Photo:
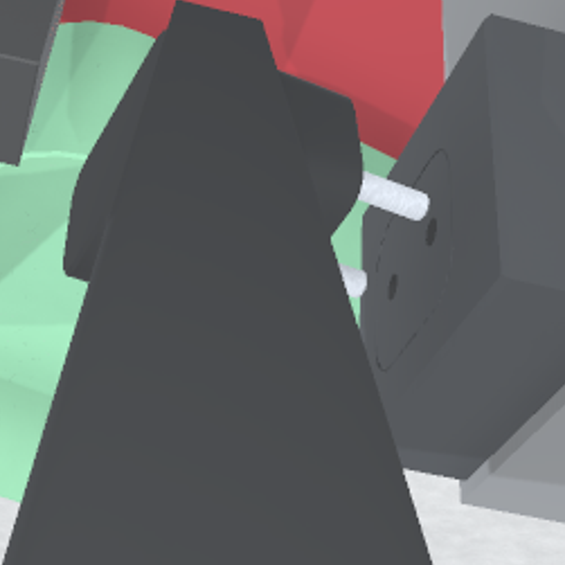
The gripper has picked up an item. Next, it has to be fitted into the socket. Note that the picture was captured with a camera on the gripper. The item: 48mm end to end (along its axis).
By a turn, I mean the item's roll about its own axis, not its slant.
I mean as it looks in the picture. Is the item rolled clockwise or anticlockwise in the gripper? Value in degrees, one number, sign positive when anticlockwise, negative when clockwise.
-4.4
